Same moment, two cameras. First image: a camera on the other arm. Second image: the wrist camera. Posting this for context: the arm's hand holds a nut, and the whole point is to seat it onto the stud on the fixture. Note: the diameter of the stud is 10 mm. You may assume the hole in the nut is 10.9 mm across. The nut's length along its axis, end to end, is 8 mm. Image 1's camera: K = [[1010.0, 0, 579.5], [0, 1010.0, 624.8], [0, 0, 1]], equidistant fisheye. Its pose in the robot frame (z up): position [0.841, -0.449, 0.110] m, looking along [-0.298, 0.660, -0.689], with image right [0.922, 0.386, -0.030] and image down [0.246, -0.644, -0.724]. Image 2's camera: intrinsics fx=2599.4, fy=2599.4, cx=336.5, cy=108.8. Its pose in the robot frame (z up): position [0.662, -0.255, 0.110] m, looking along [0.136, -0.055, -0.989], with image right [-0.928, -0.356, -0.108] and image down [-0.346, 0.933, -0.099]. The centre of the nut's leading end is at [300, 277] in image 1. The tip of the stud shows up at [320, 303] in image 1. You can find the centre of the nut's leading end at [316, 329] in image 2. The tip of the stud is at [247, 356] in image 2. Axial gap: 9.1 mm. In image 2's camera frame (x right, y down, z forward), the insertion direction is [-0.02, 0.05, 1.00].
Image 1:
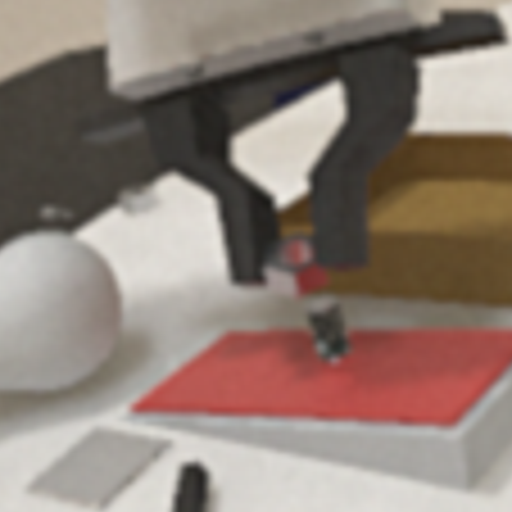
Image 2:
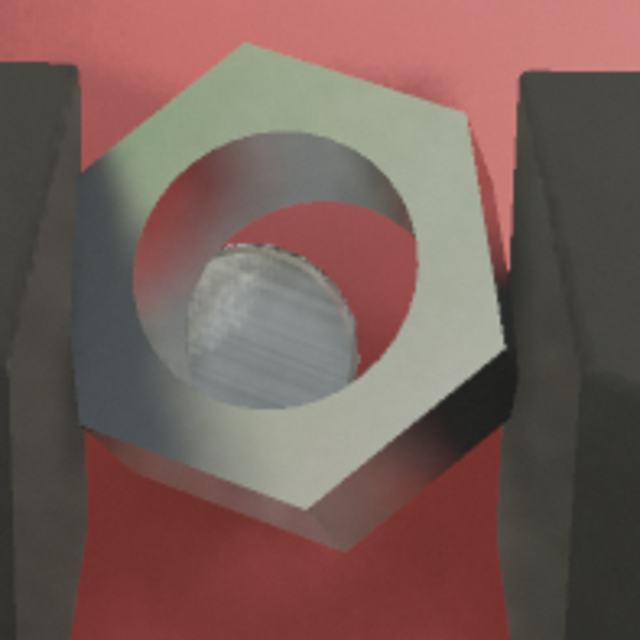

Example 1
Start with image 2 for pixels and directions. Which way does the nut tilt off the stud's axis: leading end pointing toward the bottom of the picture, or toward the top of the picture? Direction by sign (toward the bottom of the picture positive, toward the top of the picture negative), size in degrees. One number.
17

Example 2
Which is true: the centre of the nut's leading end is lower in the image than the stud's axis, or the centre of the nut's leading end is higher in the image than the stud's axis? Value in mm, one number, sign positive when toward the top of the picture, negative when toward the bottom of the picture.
1

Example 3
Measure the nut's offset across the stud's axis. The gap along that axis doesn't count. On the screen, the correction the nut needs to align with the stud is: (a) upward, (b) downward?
(b) downward

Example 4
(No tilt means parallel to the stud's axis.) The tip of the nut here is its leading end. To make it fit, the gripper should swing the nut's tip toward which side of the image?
Left

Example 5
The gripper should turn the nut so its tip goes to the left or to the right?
So the tip goes to the left.
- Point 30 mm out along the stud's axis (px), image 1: [291, 202]
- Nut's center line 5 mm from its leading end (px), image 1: [297, 263]
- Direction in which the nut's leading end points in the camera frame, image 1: [-0.04, 0.52, 0.85]
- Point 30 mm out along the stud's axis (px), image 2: [229, 396]
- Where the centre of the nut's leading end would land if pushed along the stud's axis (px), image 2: [314, 322]
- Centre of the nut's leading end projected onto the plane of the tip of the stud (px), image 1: [309, 307]

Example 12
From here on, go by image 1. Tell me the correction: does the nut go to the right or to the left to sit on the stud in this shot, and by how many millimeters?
To the right, 3 millimeters

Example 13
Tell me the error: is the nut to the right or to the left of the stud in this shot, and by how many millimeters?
To the left, 3 millimeters
